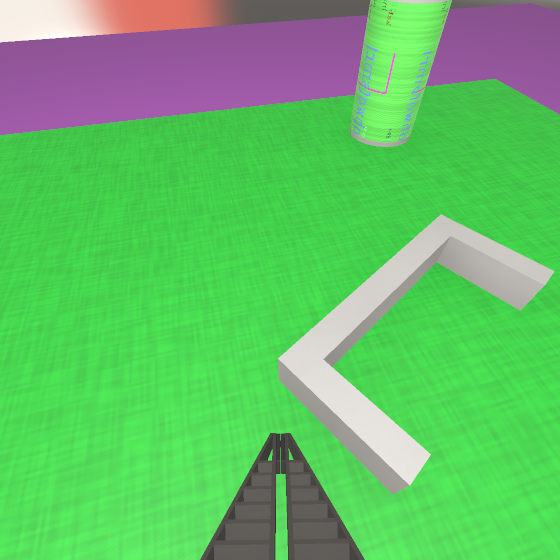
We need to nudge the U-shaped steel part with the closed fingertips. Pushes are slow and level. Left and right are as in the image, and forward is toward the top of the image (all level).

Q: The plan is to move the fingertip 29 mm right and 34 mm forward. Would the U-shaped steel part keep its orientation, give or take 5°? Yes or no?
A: Yes

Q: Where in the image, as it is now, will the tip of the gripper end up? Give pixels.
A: [333, 371]
